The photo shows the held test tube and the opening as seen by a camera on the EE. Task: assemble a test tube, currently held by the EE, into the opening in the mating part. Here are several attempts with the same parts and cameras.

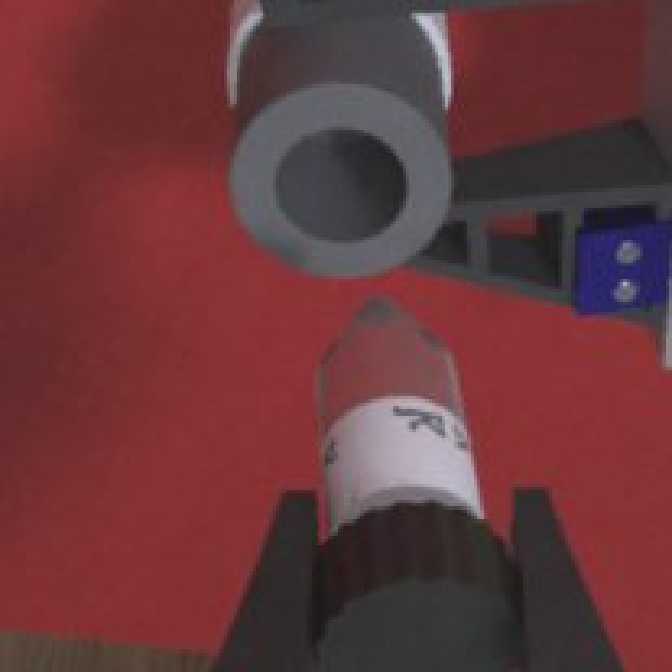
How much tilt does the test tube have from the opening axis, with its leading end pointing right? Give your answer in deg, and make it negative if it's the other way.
-3
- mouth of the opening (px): (341, 187)
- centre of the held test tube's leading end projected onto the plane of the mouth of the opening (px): (372, 185)

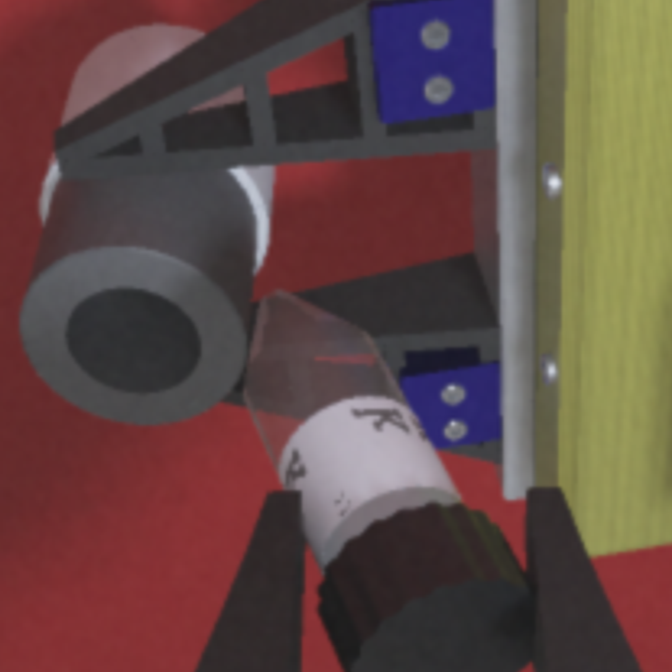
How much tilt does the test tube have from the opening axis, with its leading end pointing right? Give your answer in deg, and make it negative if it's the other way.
-19
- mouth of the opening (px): (133, 342)
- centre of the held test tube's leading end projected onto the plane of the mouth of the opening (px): (281, 241)

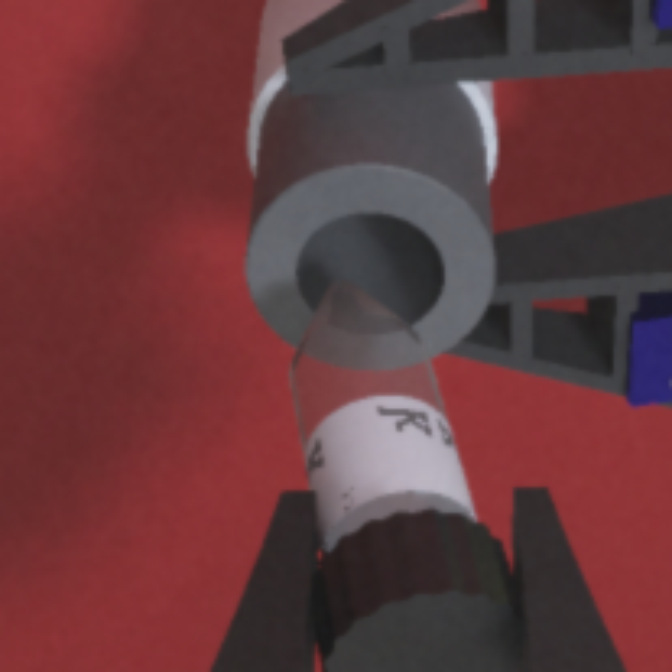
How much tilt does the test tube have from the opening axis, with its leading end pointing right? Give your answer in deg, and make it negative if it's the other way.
-9
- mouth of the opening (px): (370, 276)
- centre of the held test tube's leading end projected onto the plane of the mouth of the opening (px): (341, 291)

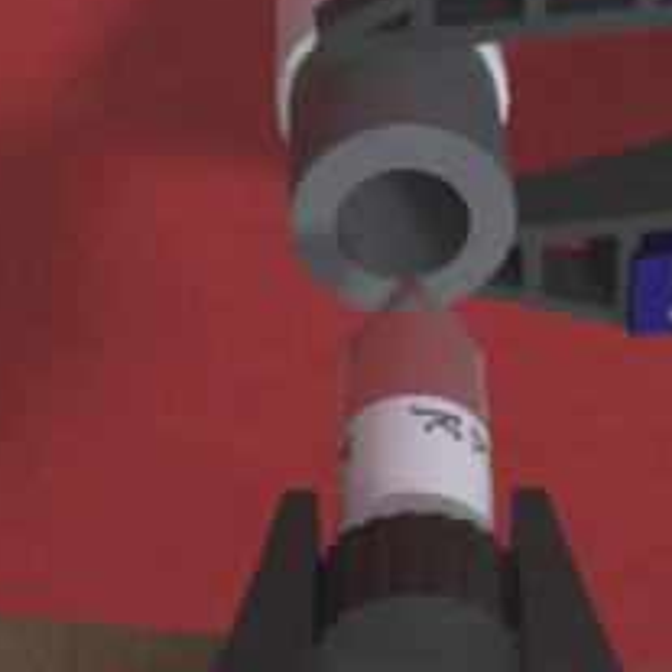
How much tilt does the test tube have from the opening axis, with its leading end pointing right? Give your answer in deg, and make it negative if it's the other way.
2
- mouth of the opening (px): (403, 226)
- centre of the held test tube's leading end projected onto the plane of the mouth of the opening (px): (404, 198)

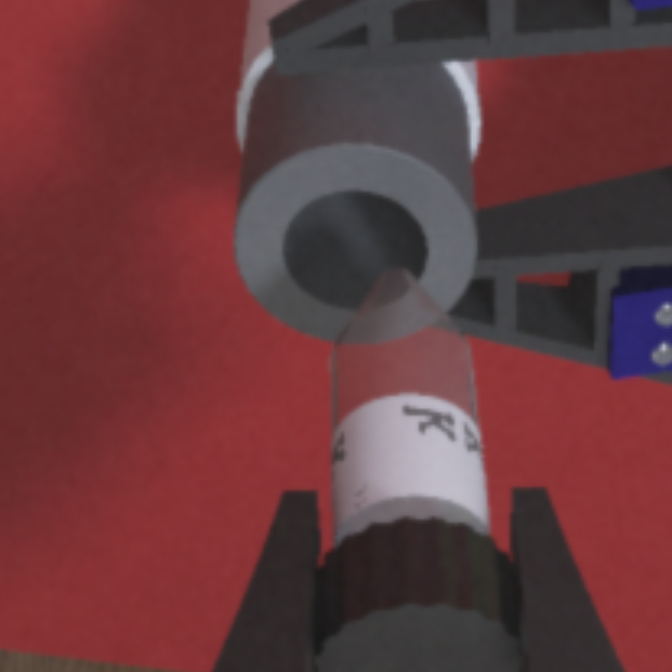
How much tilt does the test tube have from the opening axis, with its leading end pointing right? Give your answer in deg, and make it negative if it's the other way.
-2
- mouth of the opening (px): (355, 252)
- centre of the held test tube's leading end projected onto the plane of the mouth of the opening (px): (396, 249)

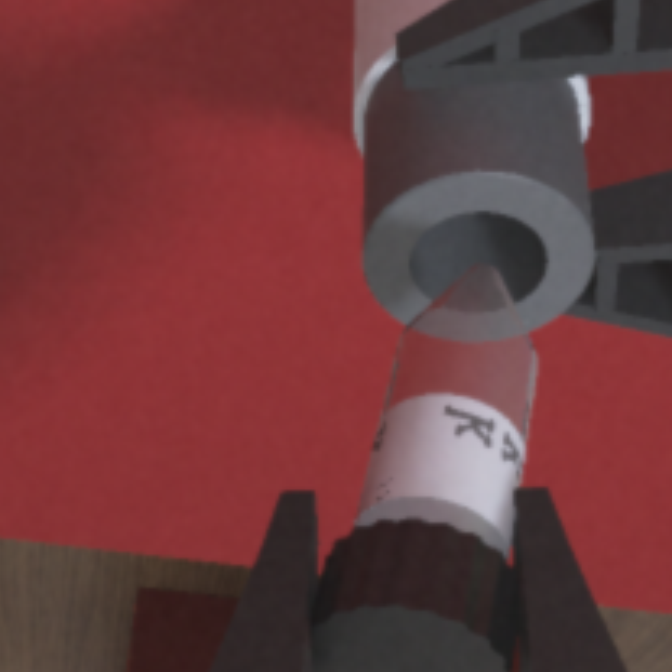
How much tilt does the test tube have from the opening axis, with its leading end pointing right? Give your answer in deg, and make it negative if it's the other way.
9
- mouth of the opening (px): (478, 264)
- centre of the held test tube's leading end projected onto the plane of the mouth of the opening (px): (480, 213)

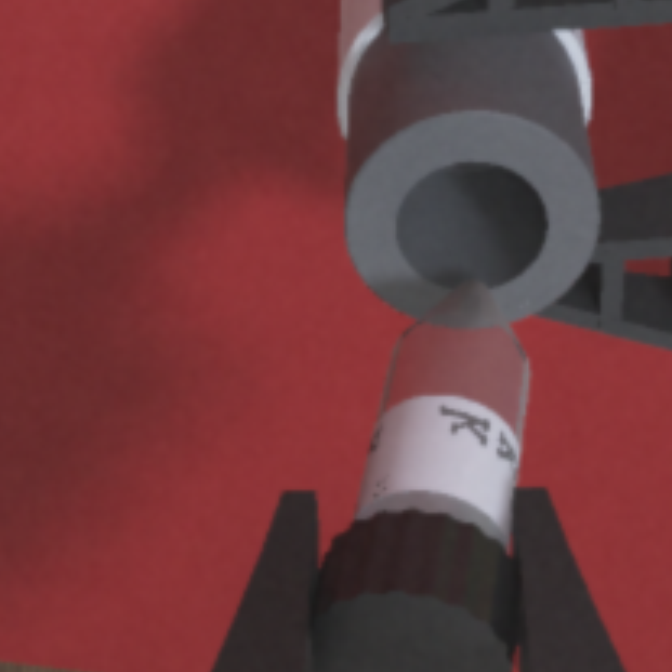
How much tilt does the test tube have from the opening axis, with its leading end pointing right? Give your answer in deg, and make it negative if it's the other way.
8
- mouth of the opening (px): (471, 228)
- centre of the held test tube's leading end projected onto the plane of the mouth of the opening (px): (473, 291)
